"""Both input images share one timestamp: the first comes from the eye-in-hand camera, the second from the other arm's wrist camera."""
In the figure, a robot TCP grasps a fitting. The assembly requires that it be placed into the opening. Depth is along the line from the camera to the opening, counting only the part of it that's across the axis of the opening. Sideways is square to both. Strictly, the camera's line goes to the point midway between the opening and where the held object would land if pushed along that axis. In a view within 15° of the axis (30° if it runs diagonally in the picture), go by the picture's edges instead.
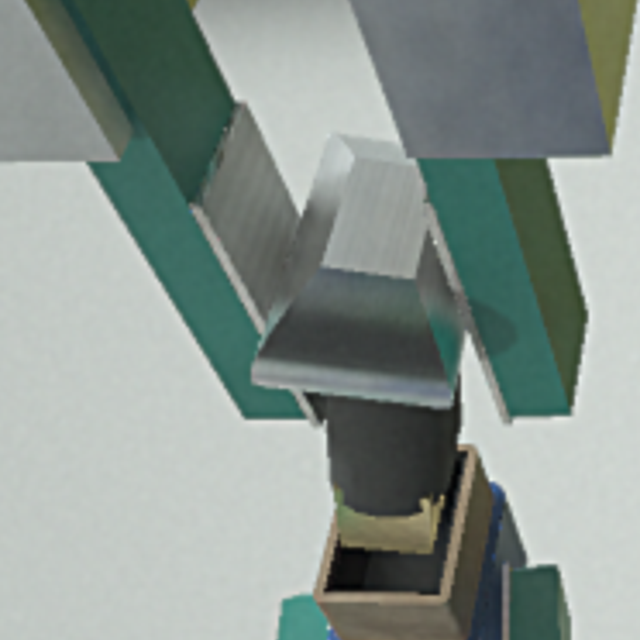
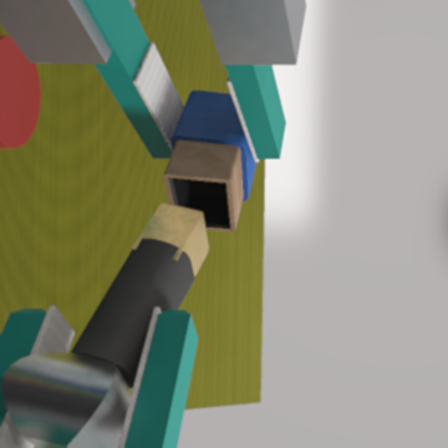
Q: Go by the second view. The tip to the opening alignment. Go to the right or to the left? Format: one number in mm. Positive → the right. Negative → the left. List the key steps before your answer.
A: Tip at (187, 225), opening at (201, 205)
Gap along the axis ≈ 7.0 mm
Pushed straight in, it lands at (194, 204)
Its miss has a component of 7.3 px to the left
Scale that way ≈ 3.94 px/mm
Offset = 7.3 / 3.94 = 1.9 mm
Answer: +1.9
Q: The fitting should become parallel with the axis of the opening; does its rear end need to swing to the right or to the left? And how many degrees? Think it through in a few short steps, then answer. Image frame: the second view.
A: Tip at (187, 225)
50 mm back along its center line: (64, 436)
If it were straight, that would be at (117, 443)
The difference has a component of 54.9 px to the left
At about 5.83 px/mm, that's 54.9 / 5.83 = 9.4 mm
Its rear end leans asin(9.4 / 50) = 11° that way, so its tip points to the right
Answer: right, 11°
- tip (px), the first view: (400, 492)
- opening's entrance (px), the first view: (398, 519)
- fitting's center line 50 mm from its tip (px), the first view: (384, 232)
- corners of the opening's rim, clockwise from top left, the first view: (363, 454), (462, 456), (435, 589), (329, 588)
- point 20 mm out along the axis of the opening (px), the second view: (181, 270)
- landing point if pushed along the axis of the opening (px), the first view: (413, 519)
